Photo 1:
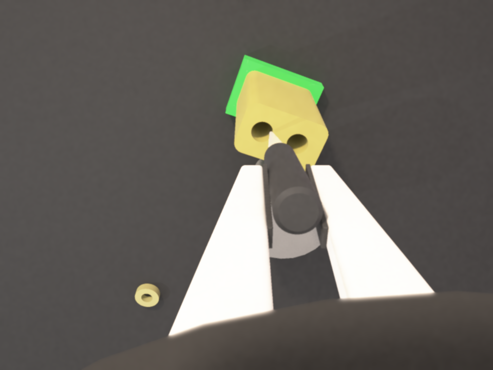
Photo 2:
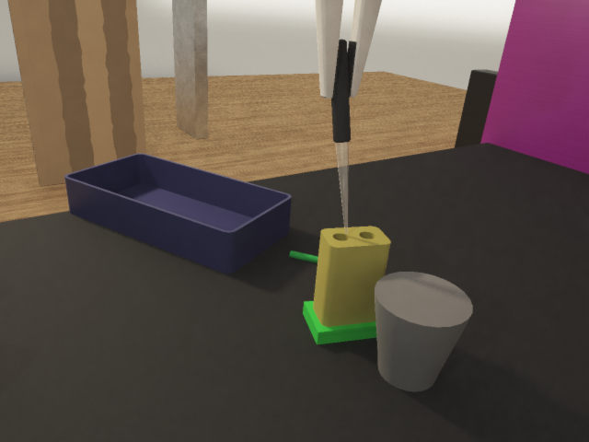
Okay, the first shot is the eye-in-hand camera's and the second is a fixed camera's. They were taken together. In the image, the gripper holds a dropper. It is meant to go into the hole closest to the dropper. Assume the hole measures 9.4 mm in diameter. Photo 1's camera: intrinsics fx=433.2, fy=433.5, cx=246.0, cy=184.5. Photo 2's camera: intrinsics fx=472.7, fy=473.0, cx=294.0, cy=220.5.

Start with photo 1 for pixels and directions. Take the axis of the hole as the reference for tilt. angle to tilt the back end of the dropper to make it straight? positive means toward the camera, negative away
-13.5°

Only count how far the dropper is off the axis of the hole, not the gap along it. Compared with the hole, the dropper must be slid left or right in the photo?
Left
